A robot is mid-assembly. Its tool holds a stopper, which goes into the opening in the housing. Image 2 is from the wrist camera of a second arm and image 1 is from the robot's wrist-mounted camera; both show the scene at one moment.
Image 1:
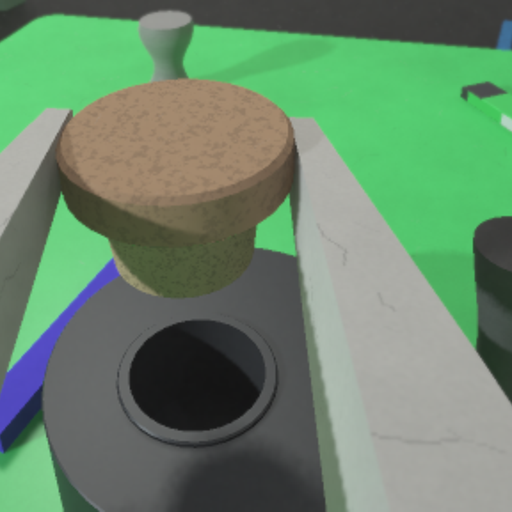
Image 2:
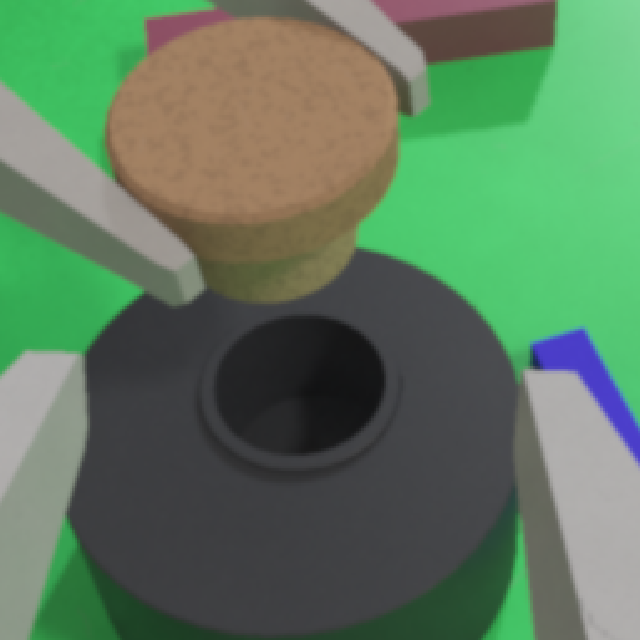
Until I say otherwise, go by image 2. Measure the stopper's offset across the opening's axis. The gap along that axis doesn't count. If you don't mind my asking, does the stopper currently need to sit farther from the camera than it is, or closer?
closer

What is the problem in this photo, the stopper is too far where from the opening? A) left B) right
A
